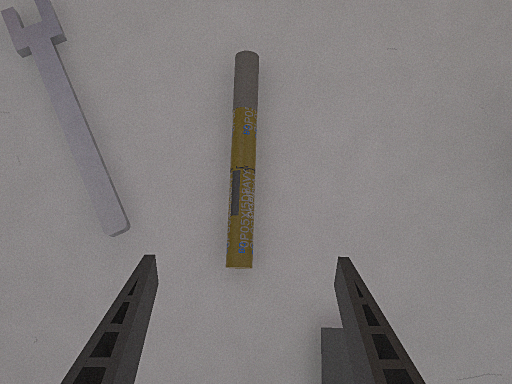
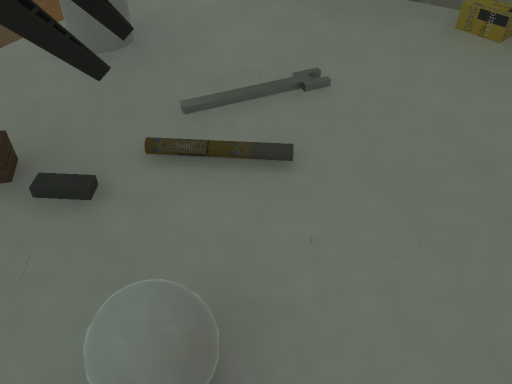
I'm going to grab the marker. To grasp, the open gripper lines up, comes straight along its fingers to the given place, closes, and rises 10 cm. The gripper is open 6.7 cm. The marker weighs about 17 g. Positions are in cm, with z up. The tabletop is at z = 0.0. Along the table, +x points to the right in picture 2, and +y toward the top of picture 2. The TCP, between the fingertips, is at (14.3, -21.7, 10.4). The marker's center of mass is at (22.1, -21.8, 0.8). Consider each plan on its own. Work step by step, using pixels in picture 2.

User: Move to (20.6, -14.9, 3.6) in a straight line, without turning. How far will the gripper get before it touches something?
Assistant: Path of the gripper's tip: (117, 53) to (208, 86)
Height above the table: 10.4 cm to 3.6 cm
Nothing is in the way.
Answer: All the way

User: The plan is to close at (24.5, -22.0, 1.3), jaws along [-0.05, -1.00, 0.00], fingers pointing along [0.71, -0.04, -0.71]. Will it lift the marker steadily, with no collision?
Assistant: Open fingertips: (242, 168) and (247, 125)
Their height above the table: 1.3 cm
Way in: clear.
The fingers overlap it by 1.1 cm from their tips.
Width at the pads: 1.5 cm
Once gripped, the pads press on it head-on.
Weight: about 17 g
Center of mass: (219, 148)
The pads can hold that.
Answer: Yes

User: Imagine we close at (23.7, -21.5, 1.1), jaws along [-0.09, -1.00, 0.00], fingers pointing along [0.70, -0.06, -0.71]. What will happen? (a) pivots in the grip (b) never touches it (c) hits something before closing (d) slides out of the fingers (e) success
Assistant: Open fingertips: (231, 166) and (240, 124)
Their height above the table: 1.1 cm
Way in: clear.
The fingers overlap it by 1.5 cm from their tips.
Width at the pads: 1.5 cm
Once gripped, the pads press on it head-on.
Weight: about 17 g
Center of mass: (219, 148)
The pads can hold that.
Answer: e

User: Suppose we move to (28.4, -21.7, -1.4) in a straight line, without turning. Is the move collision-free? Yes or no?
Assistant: Path of the gripper's tip: (117, 53) to (284, 166)
Height above the table: 10.4 cm to -1.4 cm
After 15.6 cm, a finger hits the table at (256, 179).
Answer: No

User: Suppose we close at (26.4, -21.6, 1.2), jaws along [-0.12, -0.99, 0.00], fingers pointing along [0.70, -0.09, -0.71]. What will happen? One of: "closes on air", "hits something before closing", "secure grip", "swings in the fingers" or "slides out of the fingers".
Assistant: Open fingertips: (261, 166) and (268, 124)
Their height above the table: 1.2 cm
Way in: clear.
The fingers overlap it by 1.2 cm from their tips.
Width at the pads: 1.5 cm
Once gripped, the pads press on it about 10° from head-on.
Weight: about 17 g
Center of mass: (219, 148)
The pads can hold that.
Answer: secure grip

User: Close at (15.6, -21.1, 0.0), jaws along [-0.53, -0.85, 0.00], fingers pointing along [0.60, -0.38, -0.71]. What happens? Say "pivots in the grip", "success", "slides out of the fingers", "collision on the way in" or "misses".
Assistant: Open fingertips: (129, 169) and (175, 133)
Their height above the table: 0.0 cm
Way in: a finger hits the table at (170, 129).
Answer: collision on the way in
